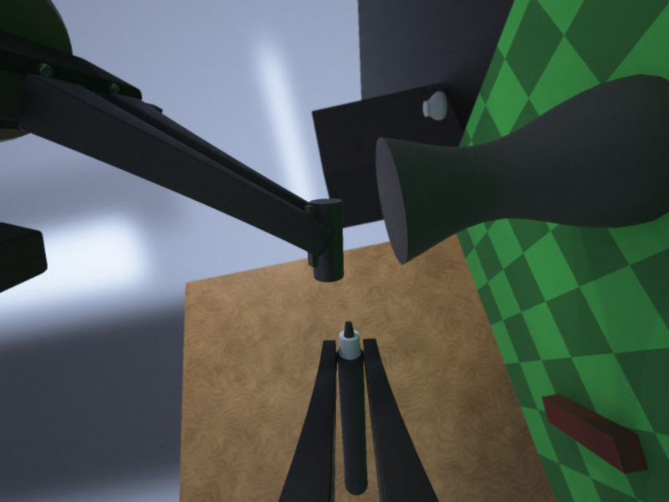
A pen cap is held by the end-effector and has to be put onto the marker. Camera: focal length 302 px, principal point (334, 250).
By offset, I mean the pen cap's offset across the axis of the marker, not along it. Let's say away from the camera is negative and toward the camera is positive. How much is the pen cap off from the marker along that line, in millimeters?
-3.7 mm
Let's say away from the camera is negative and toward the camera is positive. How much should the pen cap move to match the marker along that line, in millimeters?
+3.7 mm
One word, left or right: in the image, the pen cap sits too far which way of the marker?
left
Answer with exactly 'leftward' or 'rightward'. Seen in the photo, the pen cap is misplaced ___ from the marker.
leftward
